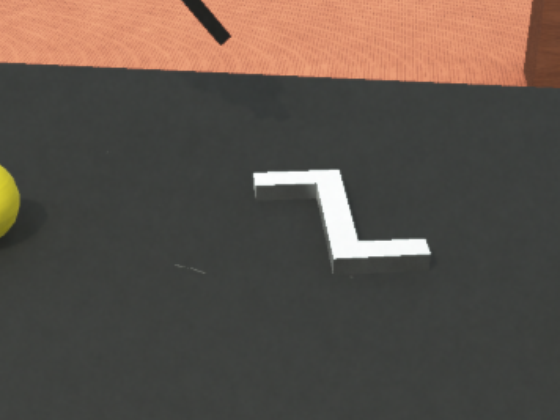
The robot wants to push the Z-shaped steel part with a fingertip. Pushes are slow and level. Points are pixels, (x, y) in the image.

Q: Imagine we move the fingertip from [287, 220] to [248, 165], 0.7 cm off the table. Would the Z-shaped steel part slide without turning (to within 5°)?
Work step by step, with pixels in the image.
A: In the image, it goes mostly up.
The center of mass is at [336, 218].
The push's line passes left of the center of mass.
Pushing up, left of the center of mass, turns it clockwise.
Answer: No.
